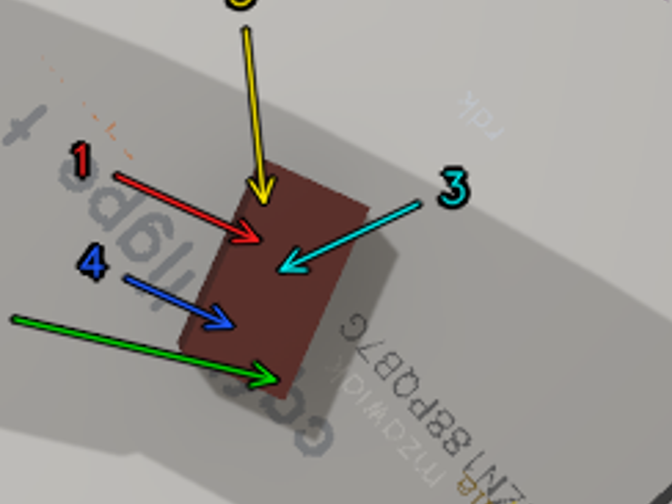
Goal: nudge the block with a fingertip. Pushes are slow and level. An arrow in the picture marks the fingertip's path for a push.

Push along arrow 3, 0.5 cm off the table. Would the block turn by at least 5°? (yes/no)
yes
